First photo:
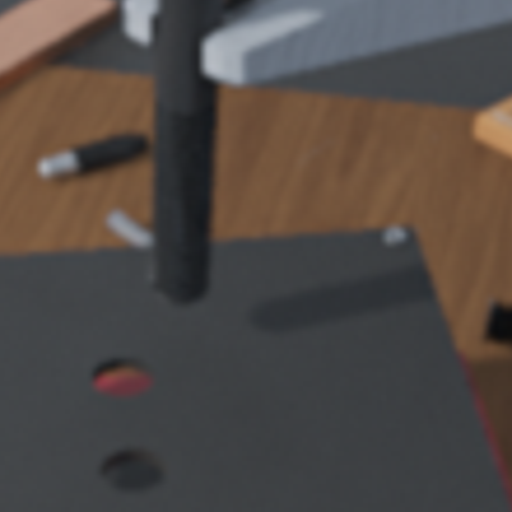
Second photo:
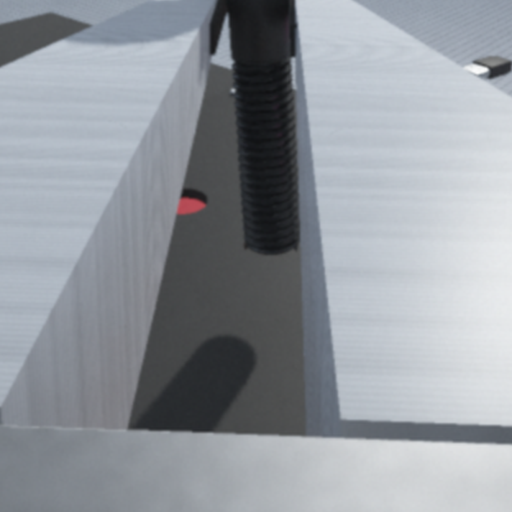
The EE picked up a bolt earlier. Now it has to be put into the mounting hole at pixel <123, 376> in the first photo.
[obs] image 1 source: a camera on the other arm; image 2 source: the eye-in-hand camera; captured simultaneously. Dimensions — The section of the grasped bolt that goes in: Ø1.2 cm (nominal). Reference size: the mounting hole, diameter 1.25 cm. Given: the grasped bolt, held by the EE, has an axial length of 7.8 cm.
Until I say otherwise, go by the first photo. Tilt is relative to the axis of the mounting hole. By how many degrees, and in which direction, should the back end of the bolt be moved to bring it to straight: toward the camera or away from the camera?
3°, away from the camera

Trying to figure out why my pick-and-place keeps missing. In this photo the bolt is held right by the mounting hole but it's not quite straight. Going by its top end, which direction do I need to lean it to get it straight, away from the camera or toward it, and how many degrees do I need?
Away from the camera, 3°

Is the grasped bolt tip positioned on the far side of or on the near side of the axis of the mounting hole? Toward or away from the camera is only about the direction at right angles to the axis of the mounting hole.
far side

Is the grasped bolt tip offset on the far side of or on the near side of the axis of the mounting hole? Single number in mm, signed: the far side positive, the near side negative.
11.5

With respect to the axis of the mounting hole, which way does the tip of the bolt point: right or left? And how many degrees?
left, 3°
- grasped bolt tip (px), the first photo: x=180, y=287
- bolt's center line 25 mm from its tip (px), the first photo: x=184, y=172
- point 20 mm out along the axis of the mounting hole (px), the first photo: x=117, y=287
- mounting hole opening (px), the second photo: x=270, y=244
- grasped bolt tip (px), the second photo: x=272, y=239
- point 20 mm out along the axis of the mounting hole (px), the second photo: x=272, y=165
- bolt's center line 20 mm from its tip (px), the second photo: x=267, y=149
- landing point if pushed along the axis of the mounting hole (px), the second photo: x=271, y=291
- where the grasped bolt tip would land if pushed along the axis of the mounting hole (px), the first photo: x=181, y=339
